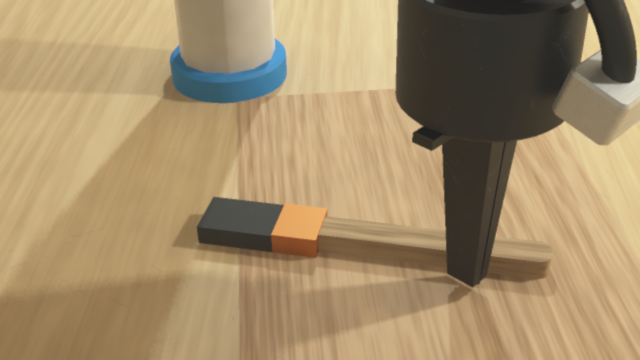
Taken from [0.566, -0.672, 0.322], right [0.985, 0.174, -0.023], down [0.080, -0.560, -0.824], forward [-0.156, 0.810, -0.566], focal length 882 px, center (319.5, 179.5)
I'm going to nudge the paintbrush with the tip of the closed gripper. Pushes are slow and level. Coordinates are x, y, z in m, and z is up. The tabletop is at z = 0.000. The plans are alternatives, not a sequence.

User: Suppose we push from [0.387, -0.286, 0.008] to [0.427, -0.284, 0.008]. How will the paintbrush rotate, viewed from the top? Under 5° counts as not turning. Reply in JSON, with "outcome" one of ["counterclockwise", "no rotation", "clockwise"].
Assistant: {"outcome": "no rotation"}

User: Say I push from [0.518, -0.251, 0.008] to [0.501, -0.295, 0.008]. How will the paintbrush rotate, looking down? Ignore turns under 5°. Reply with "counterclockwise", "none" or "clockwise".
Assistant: clockwise

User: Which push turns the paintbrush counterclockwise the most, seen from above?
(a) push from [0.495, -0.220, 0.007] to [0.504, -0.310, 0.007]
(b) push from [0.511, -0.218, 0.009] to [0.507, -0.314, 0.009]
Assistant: (a)

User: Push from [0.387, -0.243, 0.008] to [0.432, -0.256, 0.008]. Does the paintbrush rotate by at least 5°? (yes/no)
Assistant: no

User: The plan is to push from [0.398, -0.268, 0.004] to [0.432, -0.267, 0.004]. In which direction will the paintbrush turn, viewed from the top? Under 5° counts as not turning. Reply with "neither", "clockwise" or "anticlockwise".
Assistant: neither

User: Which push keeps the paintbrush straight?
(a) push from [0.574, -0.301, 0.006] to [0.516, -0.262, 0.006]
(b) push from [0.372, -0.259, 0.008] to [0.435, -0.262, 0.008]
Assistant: (b)
